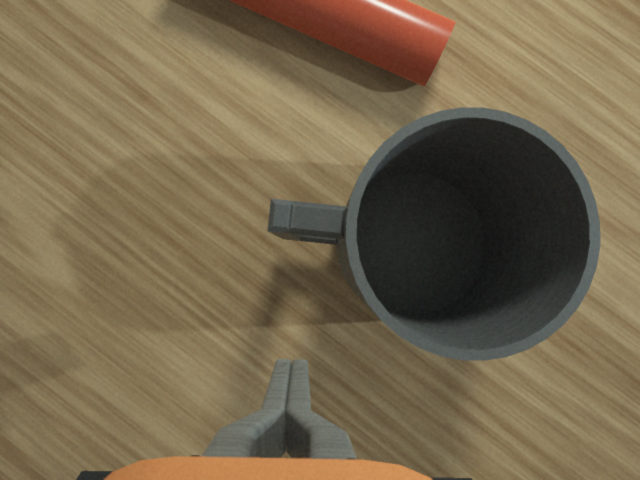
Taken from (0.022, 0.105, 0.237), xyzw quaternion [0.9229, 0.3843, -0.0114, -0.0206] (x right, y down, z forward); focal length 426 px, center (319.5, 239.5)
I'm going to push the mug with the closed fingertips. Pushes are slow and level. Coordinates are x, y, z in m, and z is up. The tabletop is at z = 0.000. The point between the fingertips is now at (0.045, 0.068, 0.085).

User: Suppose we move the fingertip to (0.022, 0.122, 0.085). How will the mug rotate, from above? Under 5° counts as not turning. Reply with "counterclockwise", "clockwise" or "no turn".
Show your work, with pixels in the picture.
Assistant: The push goes from (291, 380) to (353, 226).
In the picture, it goes mostly up.
The center of mass is at (417, 238). Projected to the push's height, it's at (444, 232).
The push's line passes left of the center of mass.
Pushing up, left of the center of mass, turns it clockwise.
Answer: clockwise
